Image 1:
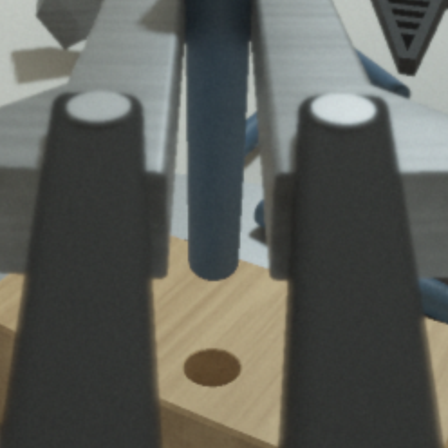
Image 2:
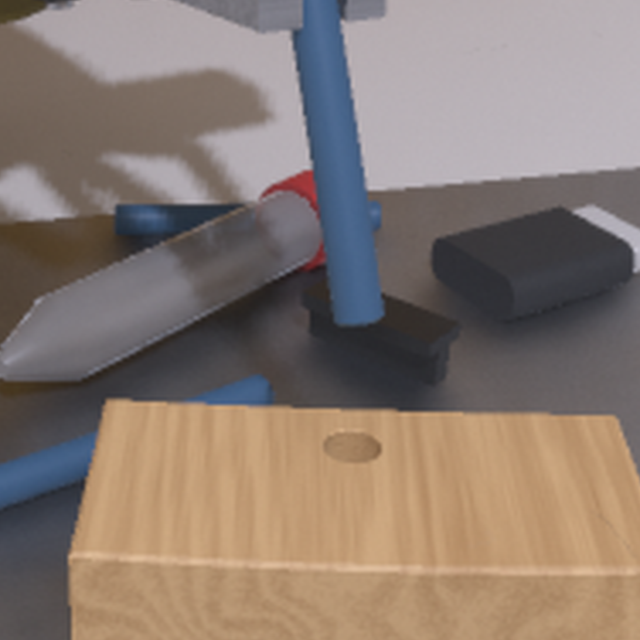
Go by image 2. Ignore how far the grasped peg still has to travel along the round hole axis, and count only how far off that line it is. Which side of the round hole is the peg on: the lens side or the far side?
the far side

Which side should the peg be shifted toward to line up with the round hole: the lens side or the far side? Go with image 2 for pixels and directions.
the lens side

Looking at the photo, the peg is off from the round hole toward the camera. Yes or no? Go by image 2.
No

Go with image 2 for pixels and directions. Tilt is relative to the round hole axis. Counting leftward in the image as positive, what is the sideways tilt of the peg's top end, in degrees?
12°

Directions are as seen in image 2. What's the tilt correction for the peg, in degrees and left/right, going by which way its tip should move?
12° left

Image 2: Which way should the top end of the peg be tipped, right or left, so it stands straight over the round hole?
It should be tipped right.

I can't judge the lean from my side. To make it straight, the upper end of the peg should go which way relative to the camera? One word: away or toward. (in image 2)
toward

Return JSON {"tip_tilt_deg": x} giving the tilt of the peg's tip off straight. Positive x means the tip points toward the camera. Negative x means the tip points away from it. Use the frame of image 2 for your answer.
{"tip_tilt_deg": 17}
